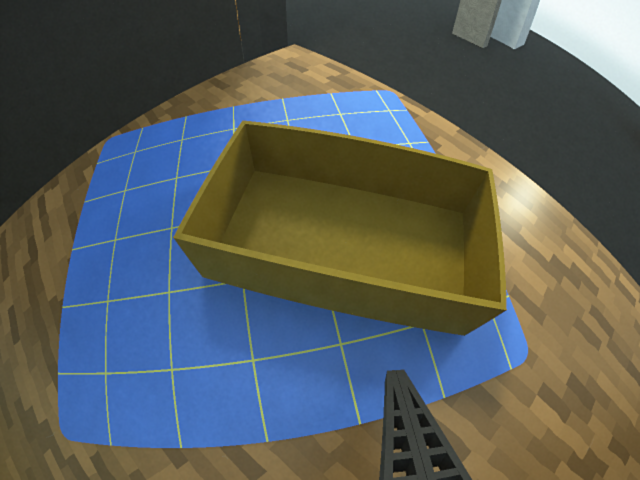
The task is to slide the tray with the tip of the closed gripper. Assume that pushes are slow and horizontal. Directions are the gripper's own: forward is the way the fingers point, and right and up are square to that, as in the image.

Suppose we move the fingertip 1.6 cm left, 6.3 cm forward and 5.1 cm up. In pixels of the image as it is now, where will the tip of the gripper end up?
(358, 237)

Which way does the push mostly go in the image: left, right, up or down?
up

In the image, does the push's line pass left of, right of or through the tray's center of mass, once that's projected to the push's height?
Through it

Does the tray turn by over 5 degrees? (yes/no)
no

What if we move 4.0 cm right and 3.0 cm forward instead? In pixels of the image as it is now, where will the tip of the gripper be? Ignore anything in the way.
(446, 336)
